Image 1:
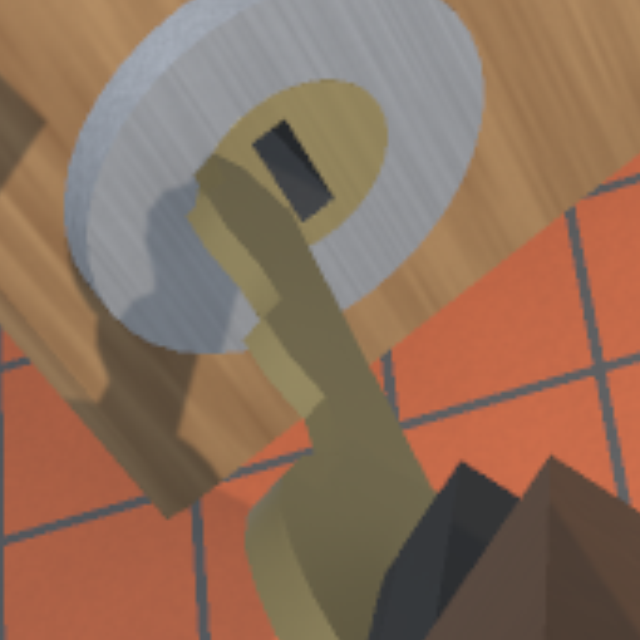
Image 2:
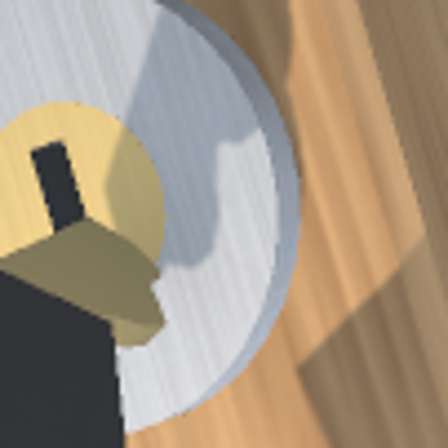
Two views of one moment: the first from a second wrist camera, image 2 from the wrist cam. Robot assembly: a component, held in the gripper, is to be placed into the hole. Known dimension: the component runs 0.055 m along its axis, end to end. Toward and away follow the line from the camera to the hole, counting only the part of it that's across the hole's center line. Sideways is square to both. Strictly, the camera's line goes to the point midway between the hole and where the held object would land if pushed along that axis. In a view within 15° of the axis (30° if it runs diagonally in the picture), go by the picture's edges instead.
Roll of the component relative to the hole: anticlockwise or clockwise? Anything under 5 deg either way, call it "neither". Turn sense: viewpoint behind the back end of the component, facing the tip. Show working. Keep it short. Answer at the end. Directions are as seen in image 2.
Across its tip, its midline runs from (125, 254) to (152, 284)
Matched to the hole, that would run from (132, 250) to (145, 288)
So it's rolled about 25° anticlockwise
=> Anticlockwise
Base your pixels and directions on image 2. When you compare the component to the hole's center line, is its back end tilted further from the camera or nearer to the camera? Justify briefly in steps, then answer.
Tip at (138, 269)
10 mm back along its center line: (91, 296)
If it were straight, that would be at (62, 291)
The difference has a component of 25.4 px nearer to the camera
At about 13.8 px/mm, that's 25.4 / 13.8 = 1.8 mm
Its back end leans asin(1.8 / 10) = 10° that way, so its tip points further from the camera
=> Nearer
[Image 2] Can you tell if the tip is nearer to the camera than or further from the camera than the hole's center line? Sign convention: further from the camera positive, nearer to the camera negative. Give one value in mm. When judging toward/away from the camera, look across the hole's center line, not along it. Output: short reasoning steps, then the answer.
Image 2: tip at (138, 269), hole at (67, 213)
Image 1: tip at (218, 171), hole at (293, 171)
Let g be the gap along the axis, d the offset away from image 2's camera, and s the offset downward in image 2
s ≈ 4.8 mm
In image 2 it looks -3.8 mm out along the axis: 0.51 g + 0.86 d - 0.03 s = -3.8
In image 1 it looks -3.3 mm out along the axis: 0.75 g + 0.12 d - 0.66 s = -3.3
Solving: g = 0.6 mm, d = -4.6 mm
=> -4.6
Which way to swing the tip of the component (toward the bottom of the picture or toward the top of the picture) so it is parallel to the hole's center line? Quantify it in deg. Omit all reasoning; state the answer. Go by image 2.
Down, 4 deg
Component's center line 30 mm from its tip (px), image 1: (372, 486)
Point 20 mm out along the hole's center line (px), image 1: (452, 348)
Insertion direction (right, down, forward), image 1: [-0.57, -0.55, 0.62]
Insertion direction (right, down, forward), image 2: [0.58, -0.21, 0.79]
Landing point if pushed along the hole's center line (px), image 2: (142, 268)
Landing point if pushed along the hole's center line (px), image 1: (214, 167)
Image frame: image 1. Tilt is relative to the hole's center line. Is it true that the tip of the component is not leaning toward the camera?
Yes
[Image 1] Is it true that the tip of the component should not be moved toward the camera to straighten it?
No
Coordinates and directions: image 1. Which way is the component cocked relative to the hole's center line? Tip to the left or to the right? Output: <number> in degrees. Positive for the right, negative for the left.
+10
